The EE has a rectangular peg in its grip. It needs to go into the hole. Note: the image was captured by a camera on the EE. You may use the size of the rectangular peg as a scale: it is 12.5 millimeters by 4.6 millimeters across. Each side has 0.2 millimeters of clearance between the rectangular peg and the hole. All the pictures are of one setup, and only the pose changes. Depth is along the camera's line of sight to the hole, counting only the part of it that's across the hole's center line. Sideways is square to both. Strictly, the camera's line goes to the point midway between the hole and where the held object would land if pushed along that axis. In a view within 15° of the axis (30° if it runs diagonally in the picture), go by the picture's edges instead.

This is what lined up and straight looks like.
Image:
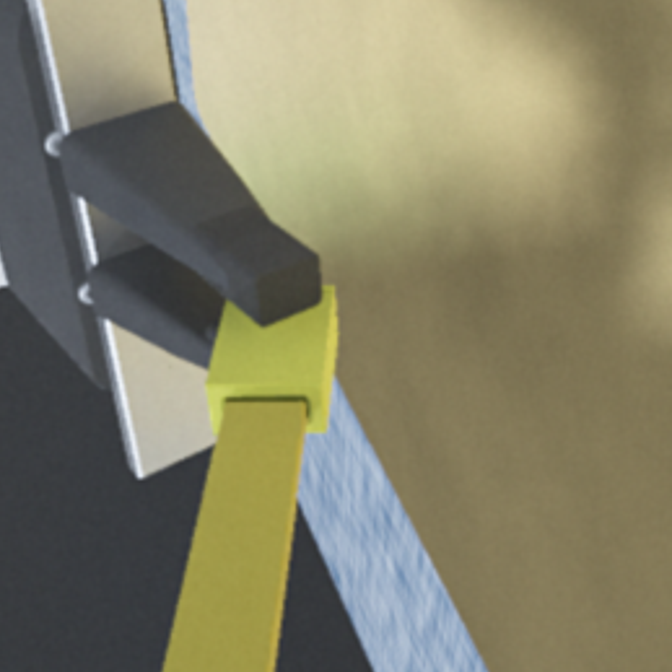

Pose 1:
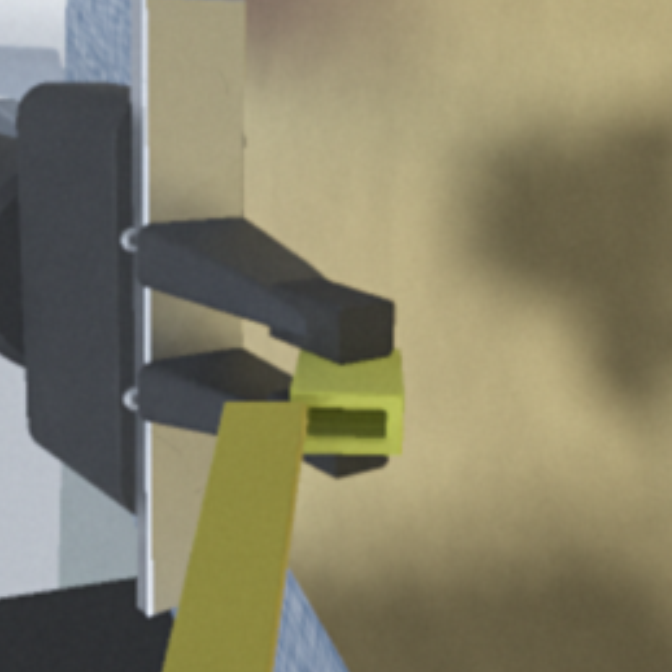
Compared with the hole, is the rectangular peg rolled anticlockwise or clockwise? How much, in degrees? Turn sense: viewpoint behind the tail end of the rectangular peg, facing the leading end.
anticlockwise, 4°
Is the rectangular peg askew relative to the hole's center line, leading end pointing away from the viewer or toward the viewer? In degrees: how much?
toward, 20°
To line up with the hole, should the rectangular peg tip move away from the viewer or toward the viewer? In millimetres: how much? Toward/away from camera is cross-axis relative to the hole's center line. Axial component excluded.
0 mm
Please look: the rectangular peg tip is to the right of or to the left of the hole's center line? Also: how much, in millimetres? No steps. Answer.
left, 13 mm
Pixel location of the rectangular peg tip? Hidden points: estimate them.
(266, 413)

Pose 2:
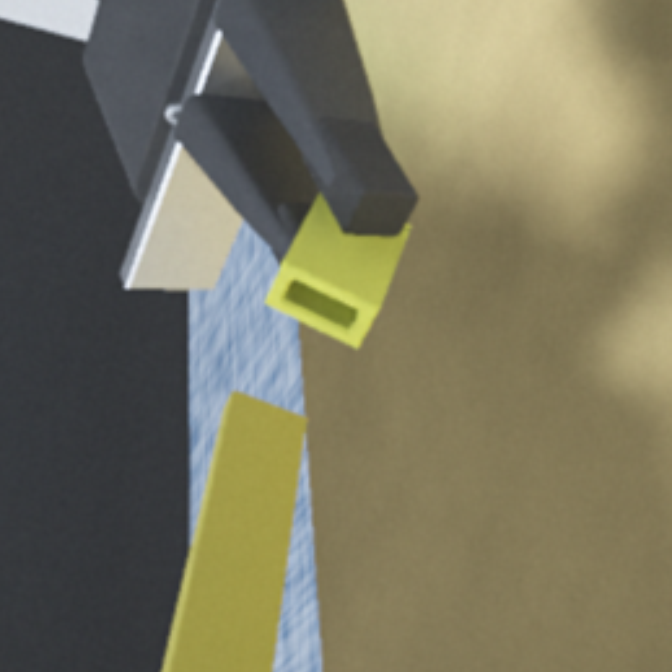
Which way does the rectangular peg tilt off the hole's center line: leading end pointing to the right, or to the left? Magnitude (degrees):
left, 9°
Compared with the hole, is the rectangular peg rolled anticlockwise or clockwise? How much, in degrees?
clockwise, 2°
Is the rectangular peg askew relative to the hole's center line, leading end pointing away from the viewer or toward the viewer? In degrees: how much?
away, 5°
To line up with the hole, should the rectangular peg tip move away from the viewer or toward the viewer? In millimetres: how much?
toward, 4 mm
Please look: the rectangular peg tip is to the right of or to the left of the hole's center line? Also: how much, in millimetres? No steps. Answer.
left, 1 mm
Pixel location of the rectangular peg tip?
(265, 413)

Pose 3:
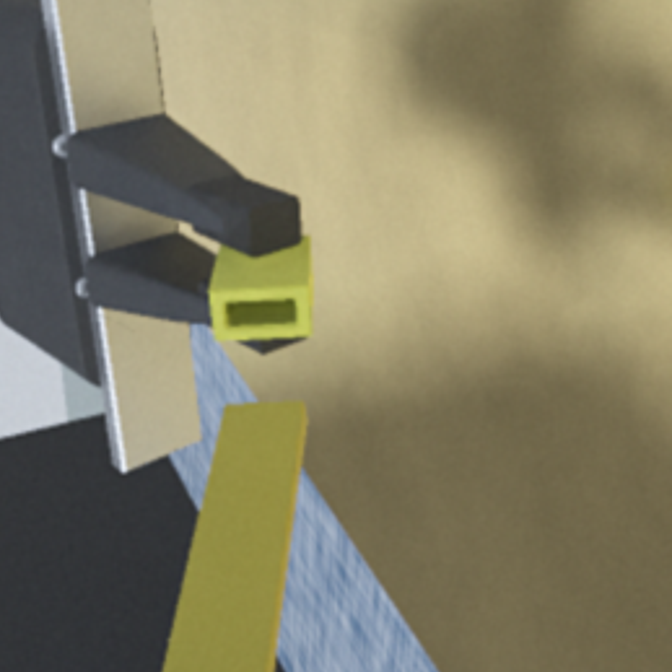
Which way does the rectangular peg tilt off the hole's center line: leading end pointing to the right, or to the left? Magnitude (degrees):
right, 3°
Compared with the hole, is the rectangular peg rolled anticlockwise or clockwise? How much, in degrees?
anticlockwise, 1°
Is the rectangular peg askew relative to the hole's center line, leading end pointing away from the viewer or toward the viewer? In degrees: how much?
toward, 11°
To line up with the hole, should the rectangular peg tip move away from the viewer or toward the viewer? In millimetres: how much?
toward, 1 mm
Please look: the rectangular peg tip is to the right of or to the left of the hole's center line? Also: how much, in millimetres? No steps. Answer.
right, 3 mm
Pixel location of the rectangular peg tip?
(266, 413)

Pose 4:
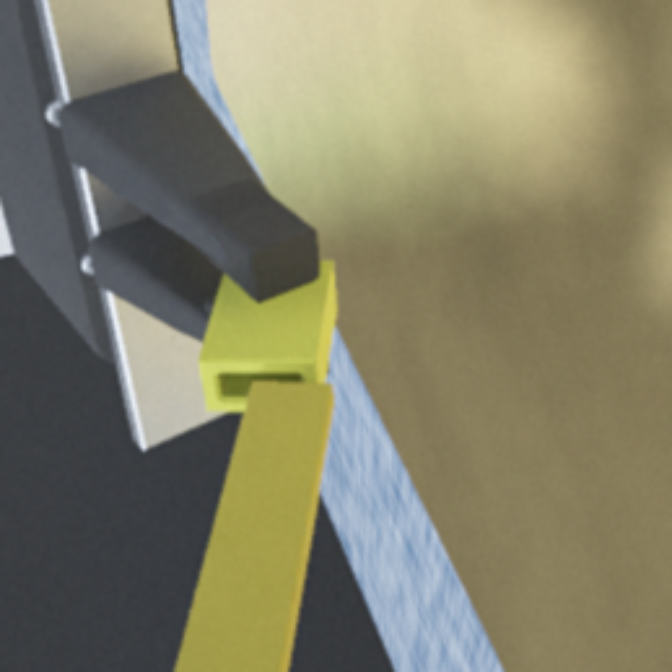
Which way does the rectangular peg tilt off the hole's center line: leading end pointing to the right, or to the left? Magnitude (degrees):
right, 1°
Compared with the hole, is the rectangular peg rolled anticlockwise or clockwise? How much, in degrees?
0°
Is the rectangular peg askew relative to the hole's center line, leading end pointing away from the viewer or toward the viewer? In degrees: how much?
toward, 2°
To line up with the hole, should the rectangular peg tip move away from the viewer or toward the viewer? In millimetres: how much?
away, 1 mm
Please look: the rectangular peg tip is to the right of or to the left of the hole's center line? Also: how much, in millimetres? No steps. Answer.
right, 5 mm
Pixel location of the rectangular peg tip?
(293, 393)
